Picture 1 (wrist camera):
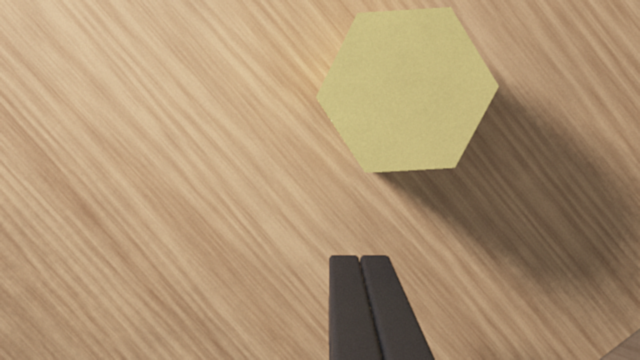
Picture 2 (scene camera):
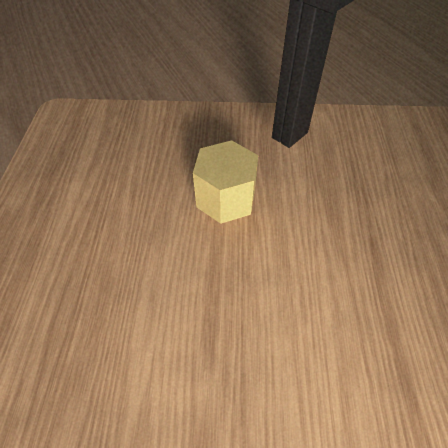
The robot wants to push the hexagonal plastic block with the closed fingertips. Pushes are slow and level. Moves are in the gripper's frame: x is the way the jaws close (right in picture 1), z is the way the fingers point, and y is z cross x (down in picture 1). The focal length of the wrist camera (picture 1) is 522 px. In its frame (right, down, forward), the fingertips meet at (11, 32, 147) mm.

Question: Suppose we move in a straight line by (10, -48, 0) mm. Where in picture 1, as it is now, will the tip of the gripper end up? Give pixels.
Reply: (397, 123)

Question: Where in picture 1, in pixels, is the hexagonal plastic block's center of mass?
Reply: (397, 94)

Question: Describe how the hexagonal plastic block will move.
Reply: It slides along with almost no turn.

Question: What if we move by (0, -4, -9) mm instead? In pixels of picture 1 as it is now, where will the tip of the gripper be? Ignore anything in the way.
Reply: (361, 294)
